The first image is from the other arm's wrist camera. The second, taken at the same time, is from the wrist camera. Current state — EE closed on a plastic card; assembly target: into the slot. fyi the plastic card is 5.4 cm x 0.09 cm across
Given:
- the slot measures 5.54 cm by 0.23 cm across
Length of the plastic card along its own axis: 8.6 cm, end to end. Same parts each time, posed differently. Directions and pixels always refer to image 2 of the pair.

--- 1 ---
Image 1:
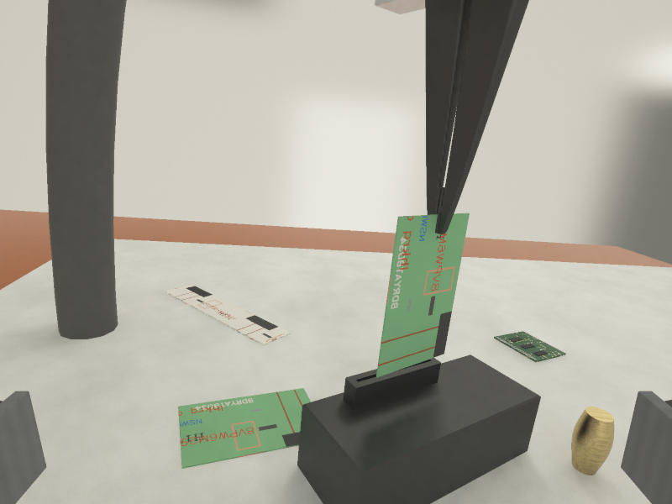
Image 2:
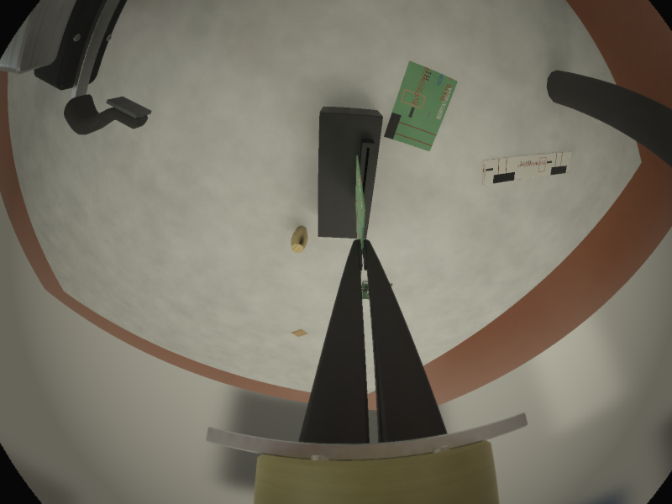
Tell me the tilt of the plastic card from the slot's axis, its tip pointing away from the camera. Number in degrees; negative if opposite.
0

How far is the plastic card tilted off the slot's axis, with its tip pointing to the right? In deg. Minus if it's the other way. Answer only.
0

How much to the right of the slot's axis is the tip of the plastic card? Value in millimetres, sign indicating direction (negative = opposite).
-8
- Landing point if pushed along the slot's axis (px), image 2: (356, 181)
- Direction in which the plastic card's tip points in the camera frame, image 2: [0.00, -0.66, 0.75]
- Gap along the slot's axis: 6 mm

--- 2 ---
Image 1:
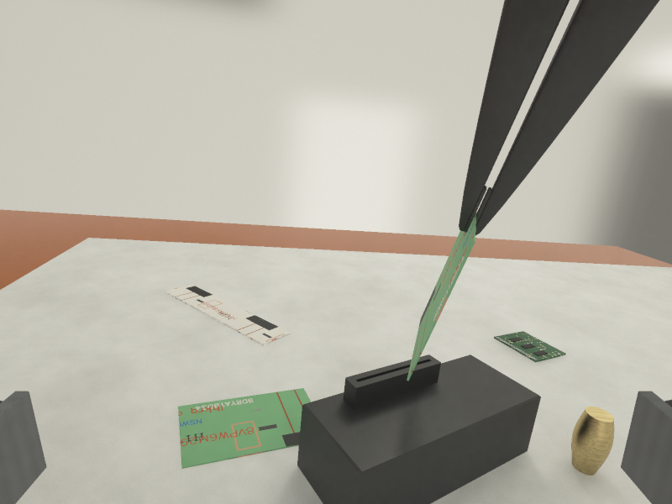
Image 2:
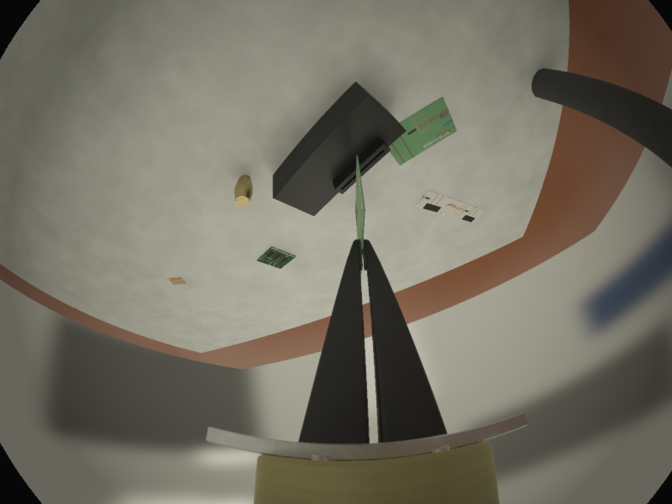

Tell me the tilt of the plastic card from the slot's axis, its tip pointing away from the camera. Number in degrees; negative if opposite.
18

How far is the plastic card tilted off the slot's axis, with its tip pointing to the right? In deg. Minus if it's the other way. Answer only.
6

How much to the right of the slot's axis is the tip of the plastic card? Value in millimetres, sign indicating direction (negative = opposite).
-9
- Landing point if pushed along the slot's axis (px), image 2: (352, 174)
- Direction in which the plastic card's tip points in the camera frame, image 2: [0.00, -0.66, 0.75]
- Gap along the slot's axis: 15 mm

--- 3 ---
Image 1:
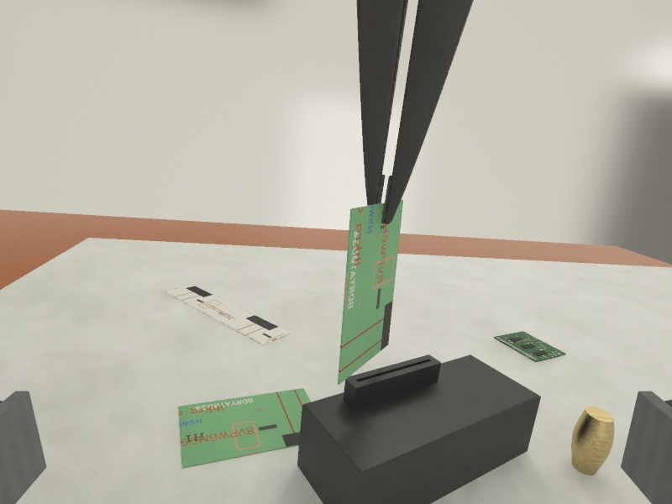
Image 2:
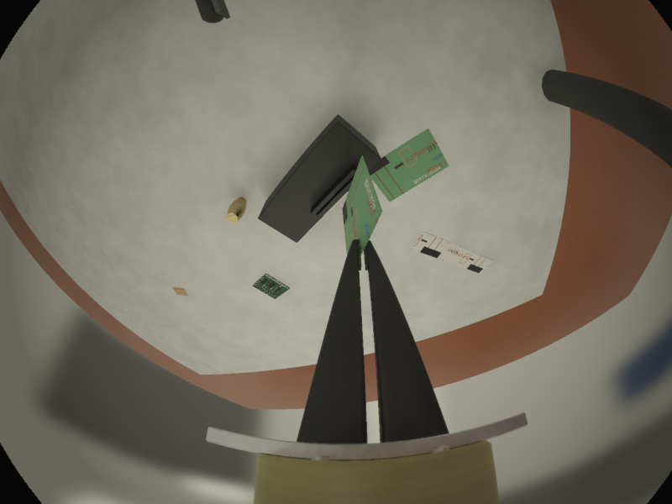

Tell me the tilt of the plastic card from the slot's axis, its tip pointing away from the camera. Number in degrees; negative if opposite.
0

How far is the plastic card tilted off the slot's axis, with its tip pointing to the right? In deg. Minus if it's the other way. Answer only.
-2

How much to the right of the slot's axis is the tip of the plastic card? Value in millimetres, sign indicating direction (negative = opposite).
16
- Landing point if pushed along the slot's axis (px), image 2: (351, 178)
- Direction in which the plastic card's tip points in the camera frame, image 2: [-0.06, -0.67, 0.74]
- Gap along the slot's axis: 10 mm

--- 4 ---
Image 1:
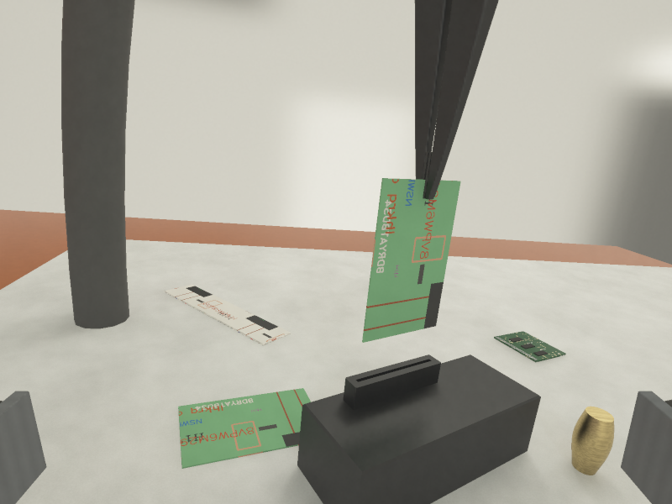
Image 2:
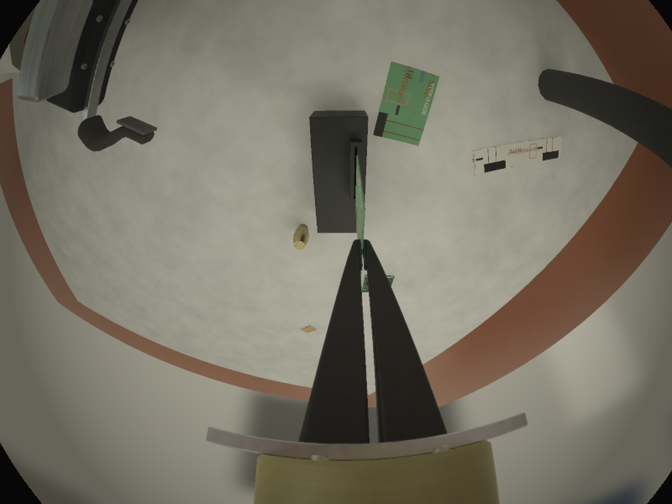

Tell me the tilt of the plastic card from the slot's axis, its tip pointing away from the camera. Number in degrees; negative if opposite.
0

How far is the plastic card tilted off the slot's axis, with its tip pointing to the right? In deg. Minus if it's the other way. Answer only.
0

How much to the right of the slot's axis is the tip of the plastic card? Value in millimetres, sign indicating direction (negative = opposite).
0
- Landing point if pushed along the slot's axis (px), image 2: (355, 174)
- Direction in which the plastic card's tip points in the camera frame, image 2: [0.00, -0.66, 0.75]
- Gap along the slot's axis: 23 mm

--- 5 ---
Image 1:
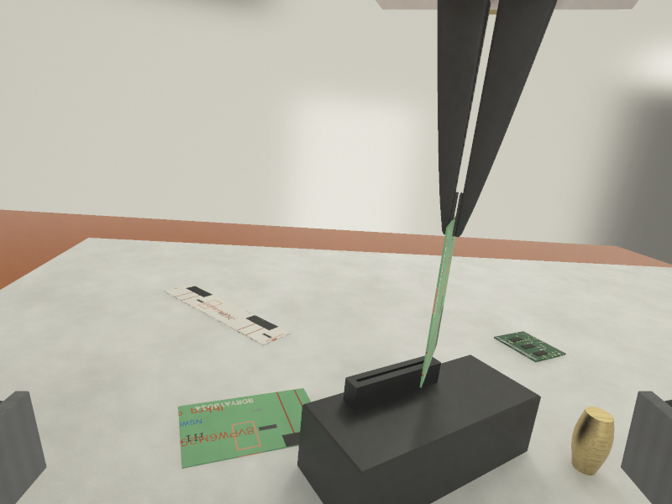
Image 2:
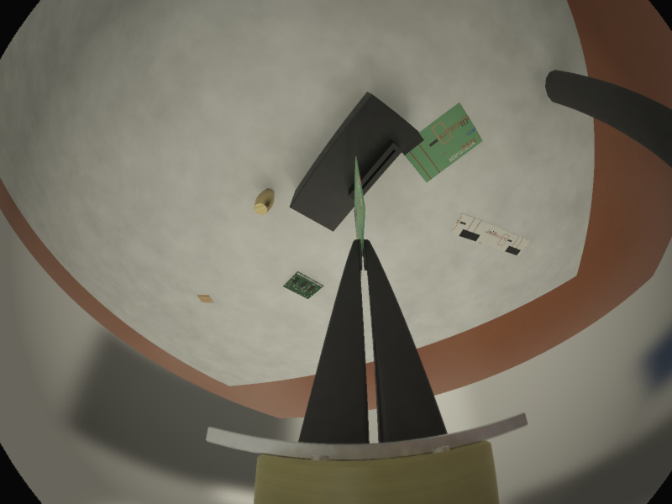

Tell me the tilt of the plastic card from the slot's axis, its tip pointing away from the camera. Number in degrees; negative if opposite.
0

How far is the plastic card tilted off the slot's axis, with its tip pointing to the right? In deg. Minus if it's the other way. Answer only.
0

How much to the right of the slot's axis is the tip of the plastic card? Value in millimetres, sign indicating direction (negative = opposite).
-19
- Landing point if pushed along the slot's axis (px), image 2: (355, 183)
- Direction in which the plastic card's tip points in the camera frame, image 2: [-0.01, -0.65, 0.76]
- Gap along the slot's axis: 4 mm
